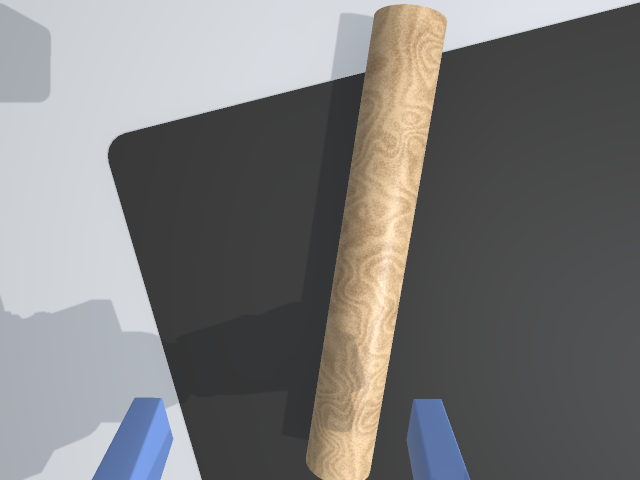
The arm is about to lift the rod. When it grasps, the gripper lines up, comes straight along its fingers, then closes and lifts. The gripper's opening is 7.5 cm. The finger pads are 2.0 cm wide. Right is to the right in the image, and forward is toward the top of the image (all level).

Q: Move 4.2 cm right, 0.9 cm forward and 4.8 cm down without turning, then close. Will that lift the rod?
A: Yes.
